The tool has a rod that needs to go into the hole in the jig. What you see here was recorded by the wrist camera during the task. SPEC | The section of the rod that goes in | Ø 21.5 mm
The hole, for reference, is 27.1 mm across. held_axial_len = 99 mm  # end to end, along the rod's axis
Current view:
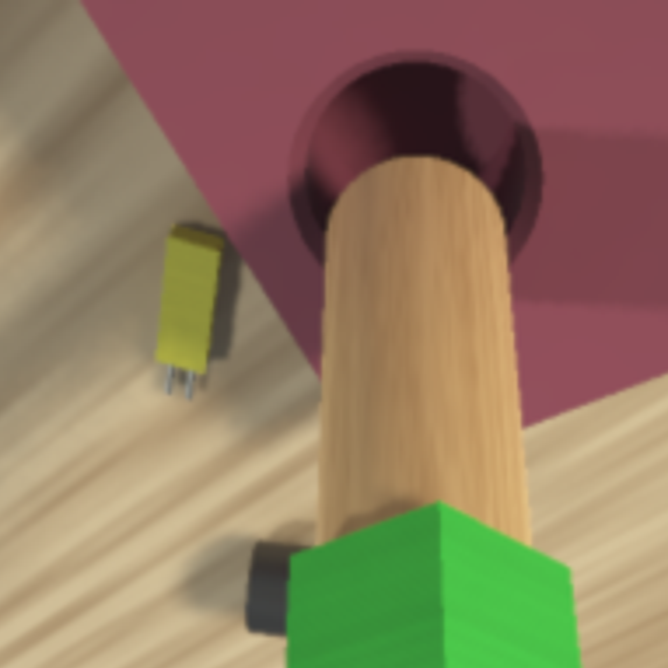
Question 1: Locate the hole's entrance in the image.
(415, 190)
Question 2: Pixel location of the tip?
(415, 236)
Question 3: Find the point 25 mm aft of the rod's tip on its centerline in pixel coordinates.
(419, 371)
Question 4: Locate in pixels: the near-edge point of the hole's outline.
(414, 69)
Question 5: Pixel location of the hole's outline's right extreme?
(526, 190)
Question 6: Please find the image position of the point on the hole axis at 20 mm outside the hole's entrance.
(416, 287)
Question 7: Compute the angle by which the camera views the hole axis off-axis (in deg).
29°
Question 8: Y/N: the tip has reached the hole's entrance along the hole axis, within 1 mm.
No
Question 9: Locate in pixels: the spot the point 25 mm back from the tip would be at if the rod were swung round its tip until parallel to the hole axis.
(416, 364)
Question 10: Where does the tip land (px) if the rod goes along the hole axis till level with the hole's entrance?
(415, 215)
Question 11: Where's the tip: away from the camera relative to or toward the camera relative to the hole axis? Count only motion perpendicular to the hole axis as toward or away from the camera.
Away
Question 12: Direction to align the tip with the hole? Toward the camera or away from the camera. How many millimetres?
Toward, 3.1 mm
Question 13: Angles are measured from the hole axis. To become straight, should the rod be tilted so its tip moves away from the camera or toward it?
It should be tilted so its tip moves away from the camera.
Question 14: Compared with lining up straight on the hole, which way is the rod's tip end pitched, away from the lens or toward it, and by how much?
Toward the lens, 2°
